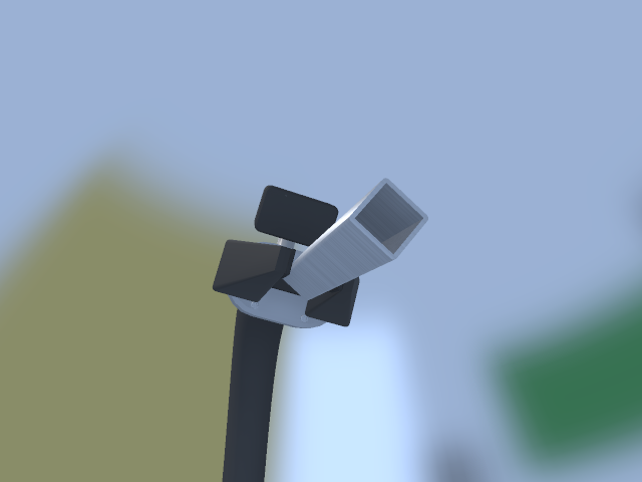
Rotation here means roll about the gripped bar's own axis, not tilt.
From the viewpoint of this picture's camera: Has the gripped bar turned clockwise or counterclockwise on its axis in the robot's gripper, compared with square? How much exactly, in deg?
27° clockwise
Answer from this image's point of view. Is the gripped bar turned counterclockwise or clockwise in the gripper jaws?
Clockwise
